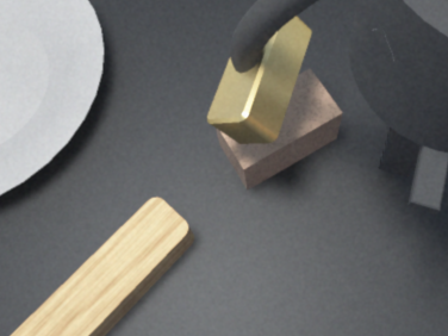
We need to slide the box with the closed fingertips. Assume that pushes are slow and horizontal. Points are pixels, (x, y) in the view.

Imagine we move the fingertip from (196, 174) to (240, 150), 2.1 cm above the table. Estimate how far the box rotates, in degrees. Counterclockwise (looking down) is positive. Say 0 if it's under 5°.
0
